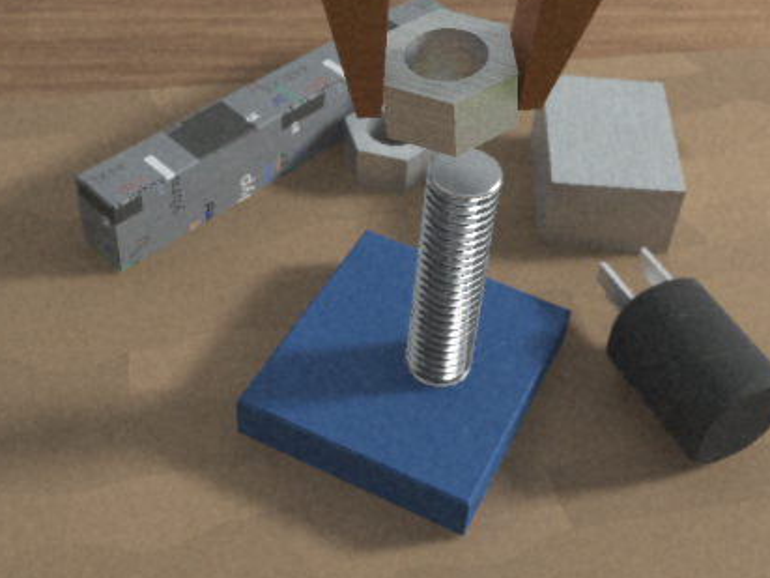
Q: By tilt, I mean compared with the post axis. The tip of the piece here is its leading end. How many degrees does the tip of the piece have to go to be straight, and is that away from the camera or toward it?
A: 3°, toward the camera
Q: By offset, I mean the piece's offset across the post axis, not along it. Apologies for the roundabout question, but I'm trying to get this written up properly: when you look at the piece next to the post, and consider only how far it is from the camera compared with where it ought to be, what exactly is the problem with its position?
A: It's too far from the camera
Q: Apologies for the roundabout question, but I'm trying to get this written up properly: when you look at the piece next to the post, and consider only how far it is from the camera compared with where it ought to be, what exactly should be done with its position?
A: Move it closer to the camera
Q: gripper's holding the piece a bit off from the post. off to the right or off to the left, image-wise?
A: to the left
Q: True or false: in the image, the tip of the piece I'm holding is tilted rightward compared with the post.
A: True
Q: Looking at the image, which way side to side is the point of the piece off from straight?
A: Right
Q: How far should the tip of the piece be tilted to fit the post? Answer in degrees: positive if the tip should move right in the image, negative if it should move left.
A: -7°
